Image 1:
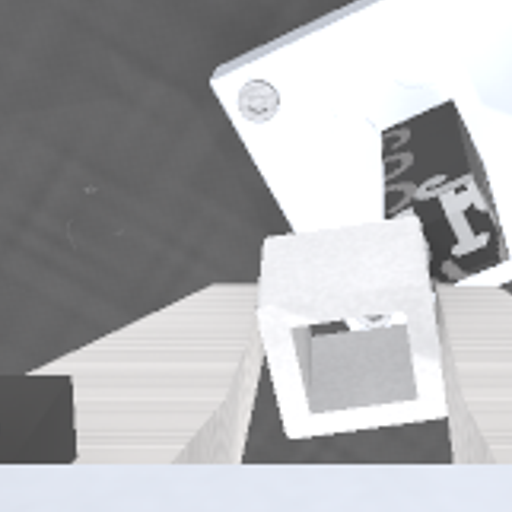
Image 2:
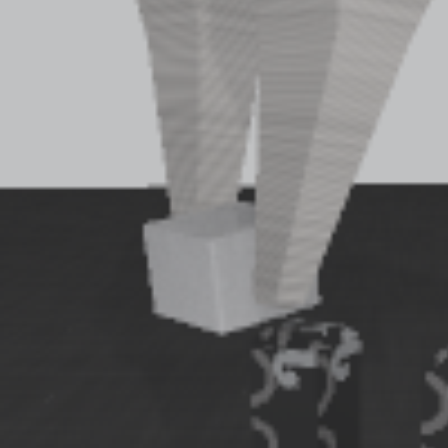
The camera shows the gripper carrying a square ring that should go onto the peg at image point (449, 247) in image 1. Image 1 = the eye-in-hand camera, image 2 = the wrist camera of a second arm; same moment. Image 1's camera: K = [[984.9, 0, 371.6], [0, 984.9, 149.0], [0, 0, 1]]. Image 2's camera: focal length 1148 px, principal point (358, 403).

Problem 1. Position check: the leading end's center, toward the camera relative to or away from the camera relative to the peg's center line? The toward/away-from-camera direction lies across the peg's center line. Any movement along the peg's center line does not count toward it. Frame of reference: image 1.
Away
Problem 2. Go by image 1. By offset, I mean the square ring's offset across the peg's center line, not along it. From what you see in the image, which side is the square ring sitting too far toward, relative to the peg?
The left
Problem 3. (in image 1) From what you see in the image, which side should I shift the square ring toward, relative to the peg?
The right
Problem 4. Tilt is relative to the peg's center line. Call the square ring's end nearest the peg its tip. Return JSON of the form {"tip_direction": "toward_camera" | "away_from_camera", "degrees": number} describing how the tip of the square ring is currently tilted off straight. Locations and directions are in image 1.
{"tip_direction": "toward_camera", "degrees": 6}
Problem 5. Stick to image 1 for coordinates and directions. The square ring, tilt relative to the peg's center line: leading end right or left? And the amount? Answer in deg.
2° left
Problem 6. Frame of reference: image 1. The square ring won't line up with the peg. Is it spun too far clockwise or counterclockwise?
It's spun 17° too far clockwise.
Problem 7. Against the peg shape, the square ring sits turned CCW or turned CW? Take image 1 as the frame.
CW
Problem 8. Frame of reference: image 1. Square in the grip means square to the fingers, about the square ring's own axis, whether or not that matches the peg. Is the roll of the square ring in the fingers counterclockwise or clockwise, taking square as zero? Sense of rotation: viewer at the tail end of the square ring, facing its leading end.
Counterclockwise
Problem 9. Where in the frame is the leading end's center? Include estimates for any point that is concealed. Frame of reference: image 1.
(352, 289)
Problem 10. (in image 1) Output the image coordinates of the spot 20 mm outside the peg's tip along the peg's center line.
(464, 337)
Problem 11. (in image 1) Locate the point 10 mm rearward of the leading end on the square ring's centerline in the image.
(354, 342)
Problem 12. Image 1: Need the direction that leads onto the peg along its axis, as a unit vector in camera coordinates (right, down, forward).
[0.00, -0.36, 0.93]
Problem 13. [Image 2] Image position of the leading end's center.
(237, 308)
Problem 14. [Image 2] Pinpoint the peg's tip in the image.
(304, 326)
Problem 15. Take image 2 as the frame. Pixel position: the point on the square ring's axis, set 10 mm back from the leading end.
(229, 244)
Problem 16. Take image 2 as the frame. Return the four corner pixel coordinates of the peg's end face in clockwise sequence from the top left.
(266, 328), (297, 318), (341, 323), (311, 334)
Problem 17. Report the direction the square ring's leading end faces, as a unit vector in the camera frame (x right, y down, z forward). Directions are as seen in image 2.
[0.08, 0.93, 0.36]
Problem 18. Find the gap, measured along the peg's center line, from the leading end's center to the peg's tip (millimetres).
1
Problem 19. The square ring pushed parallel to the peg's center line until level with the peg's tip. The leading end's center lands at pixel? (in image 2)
(237, 317)
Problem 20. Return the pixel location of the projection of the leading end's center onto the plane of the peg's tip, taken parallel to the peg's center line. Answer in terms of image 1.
(353, 284)
